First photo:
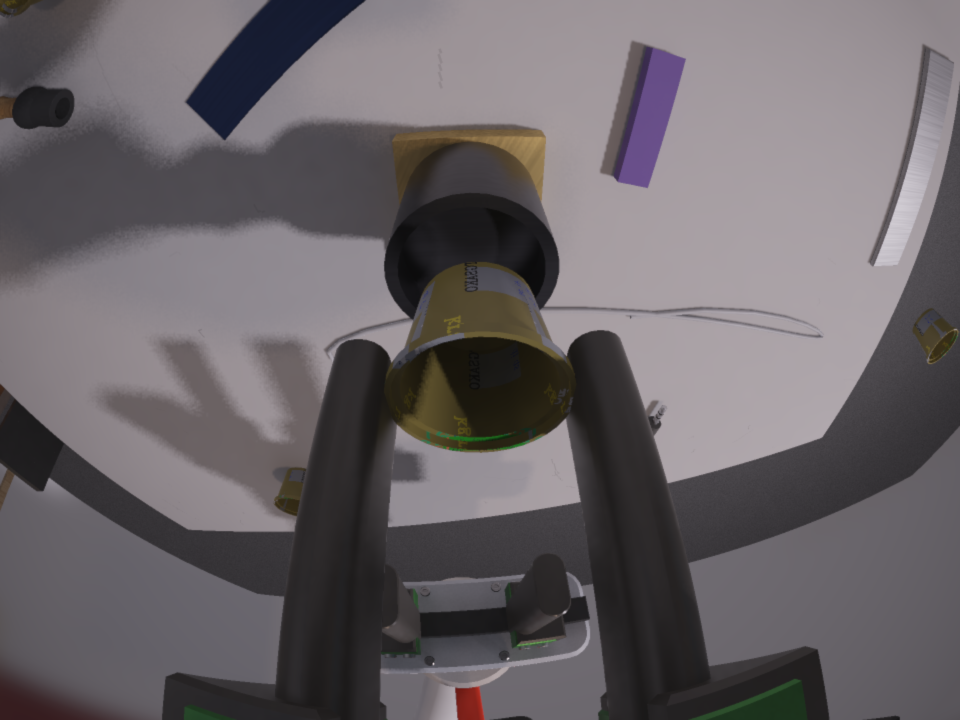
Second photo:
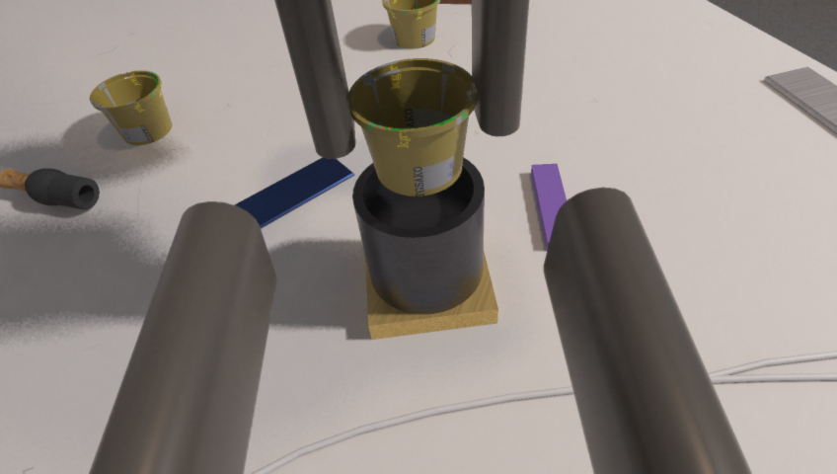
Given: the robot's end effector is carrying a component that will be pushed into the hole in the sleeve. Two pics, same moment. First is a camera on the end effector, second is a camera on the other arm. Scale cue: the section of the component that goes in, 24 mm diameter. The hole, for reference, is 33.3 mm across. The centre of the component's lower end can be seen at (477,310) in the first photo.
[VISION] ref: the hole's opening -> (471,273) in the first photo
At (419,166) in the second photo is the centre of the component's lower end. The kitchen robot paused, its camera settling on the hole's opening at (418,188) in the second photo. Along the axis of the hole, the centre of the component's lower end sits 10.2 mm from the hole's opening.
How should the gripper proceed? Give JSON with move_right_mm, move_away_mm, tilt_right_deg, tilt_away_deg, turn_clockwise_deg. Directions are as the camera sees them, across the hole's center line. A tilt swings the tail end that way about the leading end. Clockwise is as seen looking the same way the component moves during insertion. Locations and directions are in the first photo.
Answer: {"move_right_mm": -0.9, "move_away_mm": -2.2, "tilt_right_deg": 0, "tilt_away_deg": 0, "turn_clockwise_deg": 0}
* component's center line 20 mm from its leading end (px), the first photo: (479,383)
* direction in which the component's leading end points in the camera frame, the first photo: [-0.04, -0.73, 0.68]
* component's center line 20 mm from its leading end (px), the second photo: (413,106)
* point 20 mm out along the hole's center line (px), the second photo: (412,134)
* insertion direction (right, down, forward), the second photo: [0.08, 0.67, 0.73]
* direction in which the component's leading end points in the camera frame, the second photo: [0.08, 0.67, 0.73]
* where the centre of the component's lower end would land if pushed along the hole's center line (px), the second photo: (421,193)
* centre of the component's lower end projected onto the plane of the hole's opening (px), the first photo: (476,281)
